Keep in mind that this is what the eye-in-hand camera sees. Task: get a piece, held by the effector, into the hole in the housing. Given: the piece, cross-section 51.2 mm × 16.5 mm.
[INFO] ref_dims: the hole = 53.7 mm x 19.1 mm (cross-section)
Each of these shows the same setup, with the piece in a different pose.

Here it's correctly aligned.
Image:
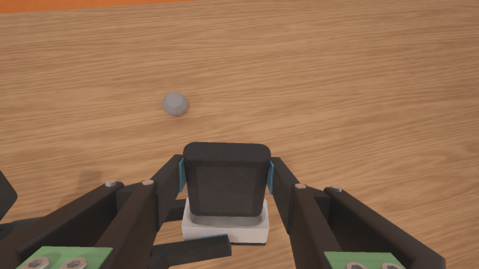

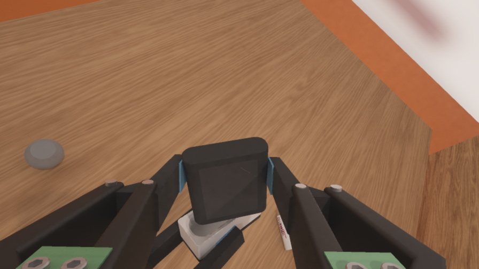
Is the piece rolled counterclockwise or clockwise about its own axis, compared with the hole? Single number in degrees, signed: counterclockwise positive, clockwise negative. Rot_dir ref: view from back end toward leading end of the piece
-28
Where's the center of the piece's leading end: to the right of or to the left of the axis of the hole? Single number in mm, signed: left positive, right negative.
-6
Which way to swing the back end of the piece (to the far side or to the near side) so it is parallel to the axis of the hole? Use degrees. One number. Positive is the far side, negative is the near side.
-4
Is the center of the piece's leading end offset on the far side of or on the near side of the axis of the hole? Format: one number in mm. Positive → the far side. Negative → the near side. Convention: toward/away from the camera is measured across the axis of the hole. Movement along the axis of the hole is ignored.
-7
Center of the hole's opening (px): [222, 209]
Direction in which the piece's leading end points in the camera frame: [0.04, 0.83, 0.56]

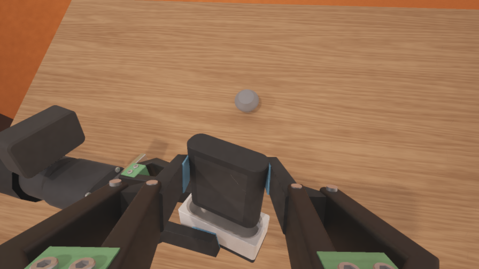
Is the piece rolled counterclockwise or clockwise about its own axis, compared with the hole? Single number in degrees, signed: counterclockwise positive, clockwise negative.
0
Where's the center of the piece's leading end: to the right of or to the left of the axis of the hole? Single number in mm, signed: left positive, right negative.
-1
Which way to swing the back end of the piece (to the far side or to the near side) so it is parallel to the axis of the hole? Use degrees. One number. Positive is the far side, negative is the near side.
-1
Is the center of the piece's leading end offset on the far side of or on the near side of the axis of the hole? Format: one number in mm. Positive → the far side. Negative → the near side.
2
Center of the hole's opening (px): [223, 212]
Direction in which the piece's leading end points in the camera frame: [-0.05, 0.79, 0.61]

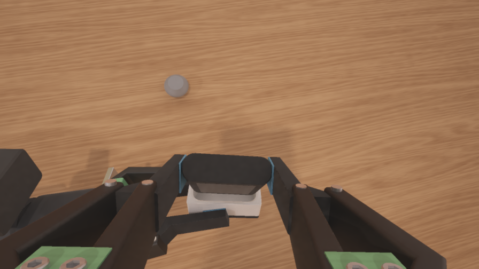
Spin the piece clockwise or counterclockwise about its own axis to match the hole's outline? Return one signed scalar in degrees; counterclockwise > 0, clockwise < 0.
0
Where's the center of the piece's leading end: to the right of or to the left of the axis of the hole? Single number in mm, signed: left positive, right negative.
0
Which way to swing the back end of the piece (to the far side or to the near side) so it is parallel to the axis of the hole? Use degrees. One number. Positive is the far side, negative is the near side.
27
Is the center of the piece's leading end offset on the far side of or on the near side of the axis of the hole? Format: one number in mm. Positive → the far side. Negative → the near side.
-8
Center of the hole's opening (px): [224, 190]
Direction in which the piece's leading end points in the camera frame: [-0.07, 0.32, 0.95]

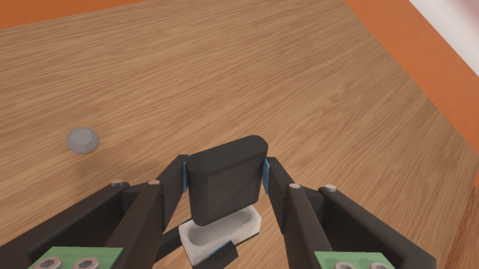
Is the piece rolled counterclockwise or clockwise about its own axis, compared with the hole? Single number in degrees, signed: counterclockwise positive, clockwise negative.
-1
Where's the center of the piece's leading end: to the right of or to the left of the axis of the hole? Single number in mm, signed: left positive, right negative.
-4
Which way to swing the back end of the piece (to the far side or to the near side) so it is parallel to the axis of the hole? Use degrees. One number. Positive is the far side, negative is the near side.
2
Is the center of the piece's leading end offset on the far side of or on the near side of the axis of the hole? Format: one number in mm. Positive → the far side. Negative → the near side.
-2
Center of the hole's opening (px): [221, 222]
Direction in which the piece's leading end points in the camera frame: [-0.06, 0.75, 0.66]

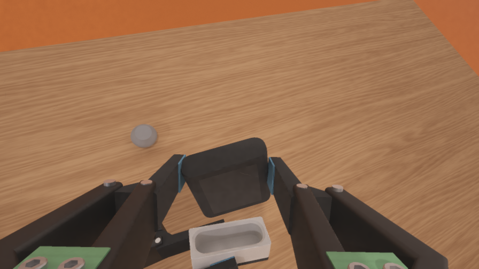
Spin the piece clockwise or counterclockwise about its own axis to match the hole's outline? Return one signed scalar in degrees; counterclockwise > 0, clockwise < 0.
-1
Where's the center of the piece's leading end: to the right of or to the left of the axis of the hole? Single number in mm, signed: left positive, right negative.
-5
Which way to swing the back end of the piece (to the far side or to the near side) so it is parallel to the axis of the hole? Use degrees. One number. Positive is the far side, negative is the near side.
14
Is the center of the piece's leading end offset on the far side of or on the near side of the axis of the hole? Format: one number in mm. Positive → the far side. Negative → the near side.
8
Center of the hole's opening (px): [229, 236]
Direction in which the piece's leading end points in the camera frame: [0.14, 0.65, 0.74]

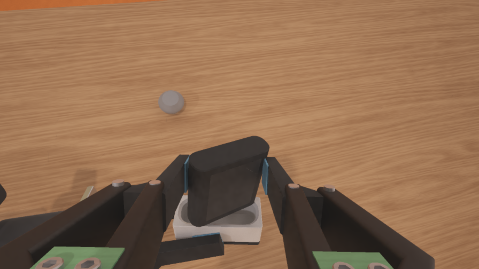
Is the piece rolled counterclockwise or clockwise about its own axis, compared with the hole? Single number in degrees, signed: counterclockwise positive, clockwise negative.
31
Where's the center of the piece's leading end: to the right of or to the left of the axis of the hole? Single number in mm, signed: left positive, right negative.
-3
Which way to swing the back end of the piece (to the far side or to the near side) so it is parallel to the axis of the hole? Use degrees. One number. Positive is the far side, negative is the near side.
0
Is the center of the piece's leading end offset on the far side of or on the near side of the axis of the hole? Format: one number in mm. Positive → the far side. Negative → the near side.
1
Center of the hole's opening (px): [218, 210]
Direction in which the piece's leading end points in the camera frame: [-0.13, 0.77, 0.62]
